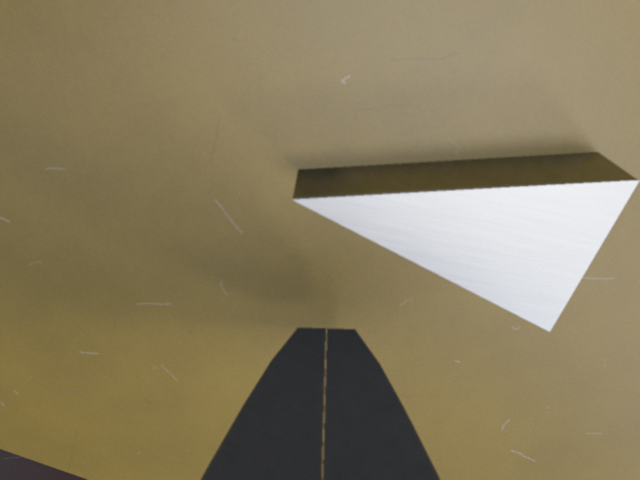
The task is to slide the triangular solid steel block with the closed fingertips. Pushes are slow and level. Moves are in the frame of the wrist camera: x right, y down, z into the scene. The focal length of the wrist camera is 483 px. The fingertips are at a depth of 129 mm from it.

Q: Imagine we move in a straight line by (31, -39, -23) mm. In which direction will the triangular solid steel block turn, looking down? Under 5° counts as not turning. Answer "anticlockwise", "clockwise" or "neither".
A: clockwise
